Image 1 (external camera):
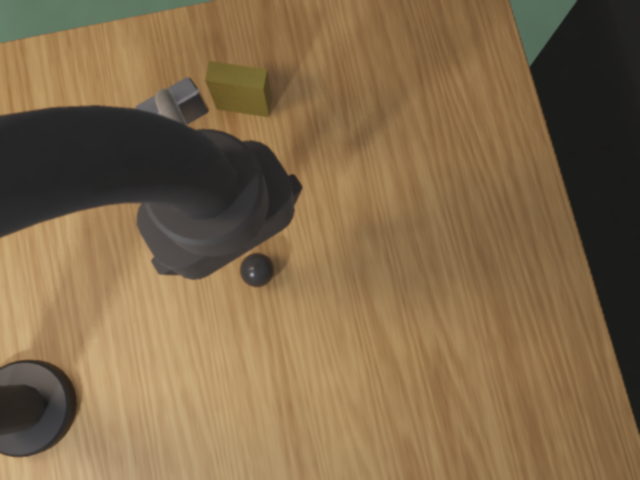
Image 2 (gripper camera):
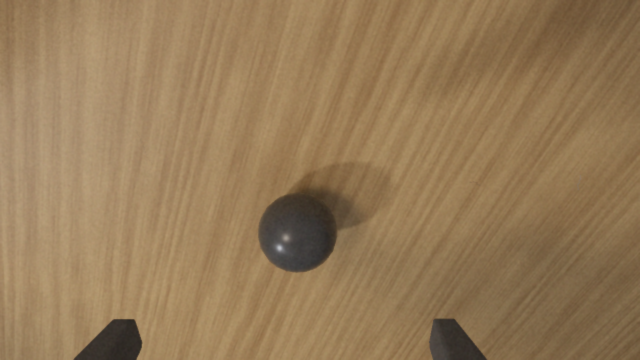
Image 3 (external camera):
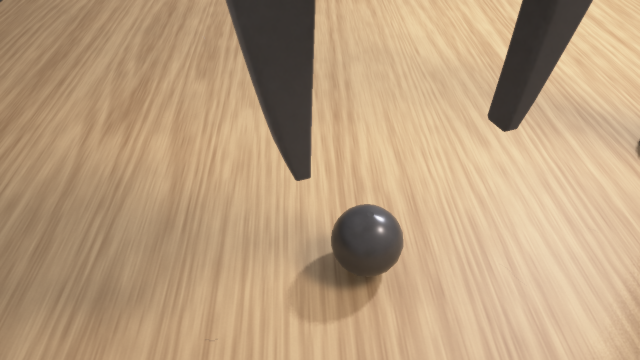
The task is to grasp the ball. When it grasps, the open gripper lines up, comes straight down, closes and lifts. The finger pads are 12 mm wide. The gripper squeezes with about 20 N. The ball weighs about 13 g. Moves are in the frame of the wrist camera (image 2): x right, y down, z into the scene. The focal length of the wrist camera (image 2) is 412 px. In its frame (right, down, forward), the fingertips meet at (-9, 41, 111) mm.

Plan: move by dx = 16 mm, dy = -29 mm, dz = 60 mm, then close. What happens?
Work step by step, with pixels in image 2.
Open fingertips: (241, 209) and (431, 209)
Their height above the table: 19 mm
Way in: clear.
The fingers overlap it by 14 mm from their tips.
They only catch its edge, so the first finger pushes it aside.
Answer: A finger catches its edge, and pushes it aside.
